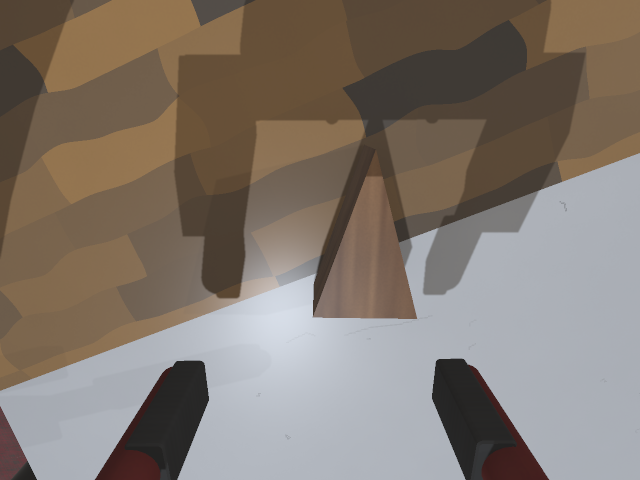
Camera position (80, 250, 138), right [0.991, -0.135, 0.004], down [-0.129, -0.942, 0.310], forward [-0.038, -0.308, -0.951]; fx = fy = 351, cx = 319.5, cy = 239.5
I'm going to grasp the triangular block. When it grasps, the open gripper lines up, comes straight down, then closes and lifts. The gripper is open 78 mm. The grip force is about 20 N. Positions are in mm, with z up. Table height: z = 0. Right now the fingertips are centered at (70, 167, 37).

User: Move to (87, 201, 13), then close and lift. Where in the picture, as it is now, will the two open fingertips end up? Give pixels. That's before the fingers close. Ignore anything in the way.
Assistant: (249, 257) and (455, 256)

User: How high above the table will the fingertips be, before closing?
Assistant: 13 mm

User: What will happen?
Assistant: It's held firmly, and lifts cleanly.
